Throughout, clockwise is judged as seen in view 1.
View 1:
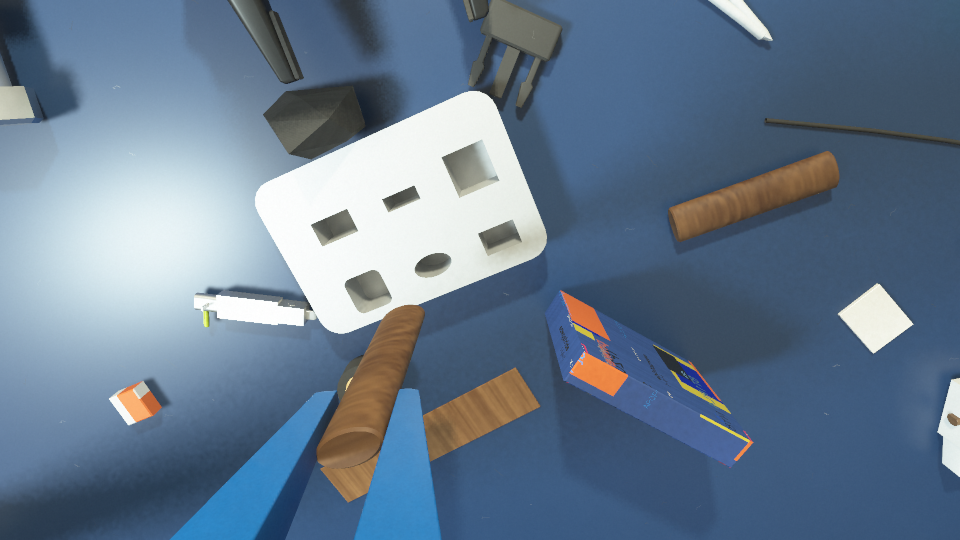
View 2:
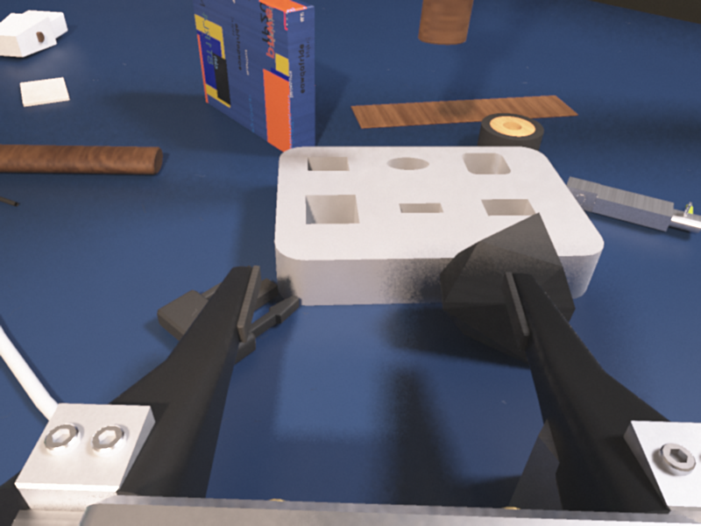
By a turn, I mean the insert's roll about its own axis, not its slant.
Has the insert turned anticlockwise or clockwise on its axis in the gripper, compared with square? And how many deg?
anticlockwise, 24 deg
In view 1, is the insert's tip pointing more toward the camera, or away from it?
away
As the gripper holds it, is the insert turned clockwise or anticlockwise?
anticlockwise
